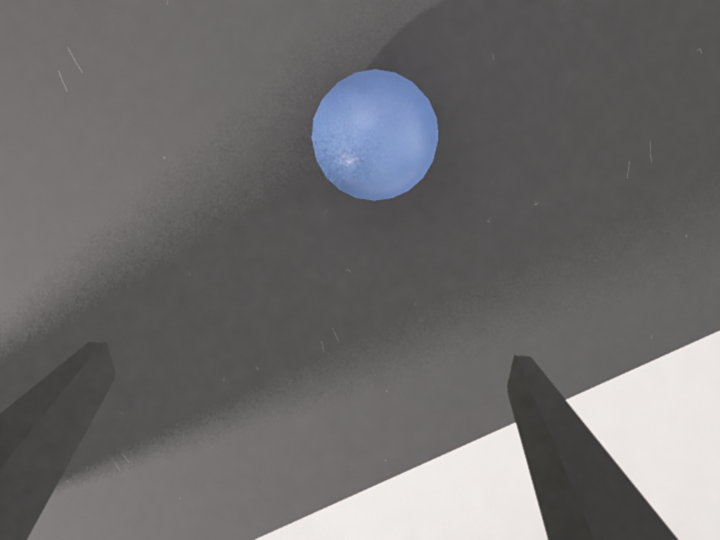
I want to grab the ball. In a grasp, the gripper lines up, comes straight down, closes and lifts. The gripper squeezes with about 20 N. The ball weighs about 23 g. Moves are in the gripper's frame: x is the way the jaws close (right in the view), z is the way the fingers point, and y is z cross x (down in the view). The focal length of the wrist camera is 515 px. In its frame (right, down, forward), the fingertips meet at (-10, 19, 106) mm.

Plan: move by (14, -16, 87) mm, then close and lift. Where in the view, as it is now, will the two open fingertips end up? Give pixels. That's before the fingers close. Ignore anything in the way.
(253, 149) and (499, 157)

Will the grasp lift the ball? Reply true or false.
true

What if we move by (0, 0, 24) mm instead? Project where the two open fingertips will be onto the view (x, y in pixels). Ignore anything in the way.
(153, 293) and (488, 304)

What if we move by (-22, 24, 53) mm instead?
(131, 302) and (389, 311)
